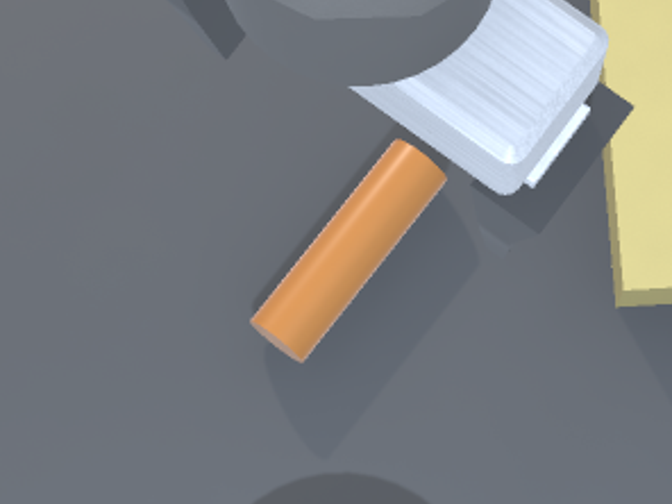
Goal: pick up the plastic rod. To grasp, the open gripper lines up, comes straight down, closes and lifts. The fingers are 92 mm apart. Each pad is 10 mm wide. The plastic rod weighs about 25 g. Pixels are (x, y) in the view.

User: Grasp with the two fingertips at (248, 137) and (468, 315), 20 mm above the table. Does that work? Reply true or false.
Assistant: false
